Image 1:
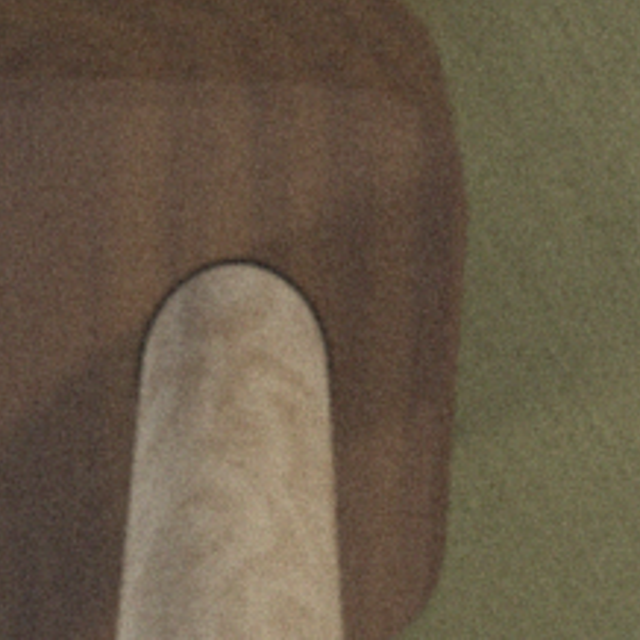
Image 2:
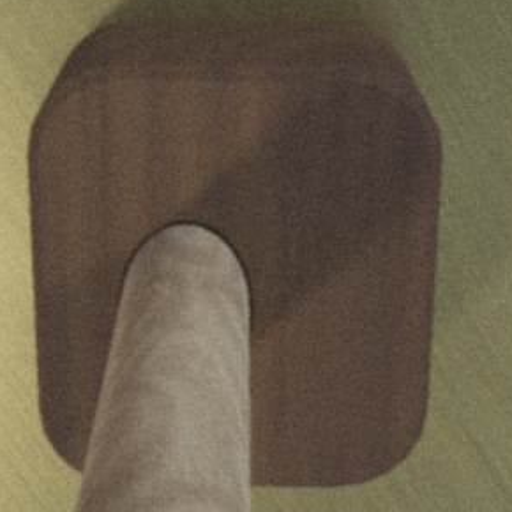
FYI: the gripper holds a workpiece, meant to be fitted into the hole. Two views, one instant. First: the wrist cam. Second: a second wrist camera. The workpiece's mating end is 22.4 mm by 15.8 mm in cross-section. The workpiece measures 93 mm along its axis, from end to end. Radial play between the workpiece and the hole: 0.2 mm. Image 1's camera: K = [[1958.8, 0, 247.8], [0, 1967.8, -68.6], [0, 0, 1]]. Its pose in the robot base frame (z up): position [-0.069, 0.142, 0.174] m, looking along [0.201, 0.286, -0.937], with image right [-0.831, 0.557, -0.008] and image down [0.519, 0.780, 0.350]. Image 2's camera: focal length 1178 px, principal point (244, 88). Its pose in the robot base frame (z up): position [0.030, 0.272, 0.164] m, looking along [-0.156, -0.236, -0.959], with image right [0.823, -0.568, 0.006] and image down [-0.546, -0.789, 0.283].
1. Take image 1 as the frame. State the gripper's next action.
It's lined up and straight, so push it straight in.
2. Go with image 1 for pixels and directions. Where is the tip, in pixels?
(234, 379)
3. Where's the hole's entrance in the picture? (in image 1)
(234, 378)
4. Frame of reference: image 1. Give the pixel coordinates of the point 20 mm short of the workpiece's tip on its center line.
(232, 527)
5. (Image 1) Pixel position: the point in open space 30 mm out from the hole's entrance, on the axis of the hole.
(228, 613)
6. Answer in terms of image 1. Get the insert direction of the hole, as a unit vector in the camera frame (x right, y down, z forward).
[0.01, -0.35, 0.94]
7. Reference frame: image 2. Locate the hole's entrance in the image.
(185, 307)
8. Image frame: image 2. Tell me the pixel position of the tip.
(185, 307)
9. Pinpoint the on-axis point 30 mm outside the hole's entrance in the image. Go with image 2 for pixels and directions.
(173, 443)
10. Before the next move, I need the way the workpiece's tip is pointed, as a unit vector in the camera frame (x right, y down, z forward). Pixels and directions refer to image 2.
[0.00, -0.28, 0.96]
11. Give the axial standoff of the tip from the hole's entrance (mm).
0.2 mm
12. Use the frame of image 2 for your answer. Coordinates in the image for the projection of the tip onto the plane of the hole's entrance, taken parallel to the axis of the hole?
(185, 307)
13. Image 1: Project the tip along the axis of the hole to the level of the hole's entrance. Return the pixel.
(234, 378)
